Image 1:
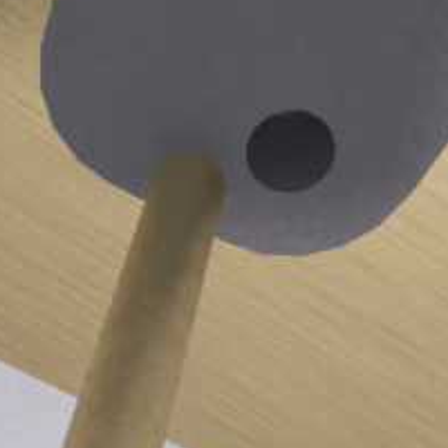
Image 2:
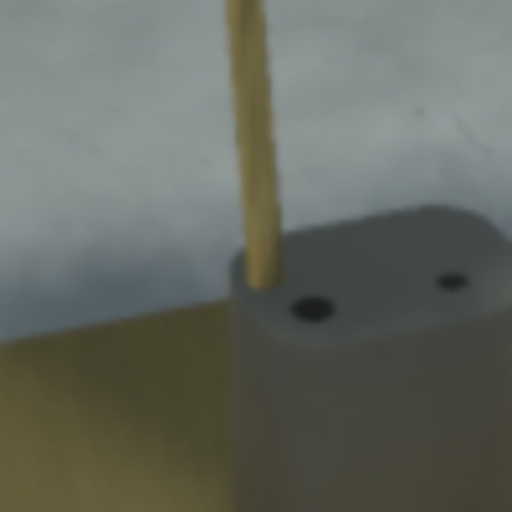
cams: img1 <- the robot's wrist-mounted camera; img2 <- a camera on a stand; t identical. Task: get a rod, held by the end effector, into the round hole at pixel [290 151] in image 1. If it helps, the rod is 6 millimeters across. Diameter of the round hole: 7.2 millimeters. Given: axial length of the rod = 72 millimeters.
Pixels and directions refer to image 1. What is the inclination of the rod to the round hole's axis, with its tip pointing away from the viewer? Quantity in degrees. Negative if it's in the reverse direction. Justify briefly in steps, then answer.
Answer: Tip at (189, 181)
30 mm back along its center line: (135, 369)
If it were straight, that would be at (184, 381)
The difference has a component of 12.2 px toward the viewer
At about 12.81 px/mm, that's 12.2 / 12.81 = 1.0 mm
Its back end leans asin(1.0 / 30) = 2° that way, so its tip points away from the viewer
=> 2
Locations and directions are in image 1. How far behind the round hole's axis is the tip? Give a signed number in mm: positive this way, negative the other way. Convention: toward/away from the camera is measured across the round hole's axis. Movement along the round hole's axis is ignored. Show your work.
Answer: Image 1: tip at (189, 181), round hole at (290, 151)
Image 2: tip at (267, 283), round hole at (312, 309)
Let g be the gap along the axis, d the offset away from image 1's camera, and s the offset to the right in image 1
s ≈ -8.2 mm
In image 1 it looks 1.2 mm out along the axis: 0.42 g + 0.91 d + 0.07 s = 1.2
In image 2 it looks 4.1 mm out along the axis: 0.83 g - 0.44 d - 0.35 s = 4.1
Solving: g = 2.0 mm, d = 1.0 mm
=> 1.0
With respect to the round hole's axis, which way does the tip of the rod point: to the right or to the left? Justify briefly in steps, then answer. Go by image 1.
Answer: Tip at (189, 181)
30 mm back along its center line: (135, 369)
If it were straight, that would be at (184, 381)
The difference has a component of 48.1 px to the left
At about 15.2 px/mm, that's 48.1 / 15.2 = 3.2 mm
Its back end leans asin(3.2 / 30) = 6° that way, so its tip points to the right
=> Right
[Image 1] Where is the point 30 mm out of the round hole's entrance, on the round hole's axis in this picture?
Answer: (309, 344)
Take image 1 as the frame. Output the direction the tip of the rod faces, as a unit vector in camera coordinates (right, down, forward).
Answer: [0.21, -0.58, 0.79]
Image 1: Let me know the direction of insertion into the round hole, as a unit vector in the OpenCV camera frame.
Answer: [0.10, -0.61, 0.79]
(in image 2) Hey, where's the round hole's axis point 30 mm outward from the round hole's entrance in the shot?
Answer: (312, 147)
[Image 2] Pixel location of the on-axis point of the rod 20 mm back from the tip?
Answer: (258, 171)
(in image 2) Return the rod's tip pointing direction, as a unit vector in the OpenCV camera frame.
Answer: [0.12, 0.84, 0.53]
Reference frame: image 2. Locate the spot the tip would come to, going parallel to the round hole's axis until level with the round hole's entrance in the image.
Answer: (267, 294)
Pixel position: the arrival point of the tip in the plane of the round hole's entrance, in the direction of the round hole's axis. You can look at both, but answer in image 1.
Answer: (190, 170)
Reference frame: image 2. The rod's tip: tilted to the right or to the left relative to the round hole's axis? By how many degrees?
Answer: Right, 4°
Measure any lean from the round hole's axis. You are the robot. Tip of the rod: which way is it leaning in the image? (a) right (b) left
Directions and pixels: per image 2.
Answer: a
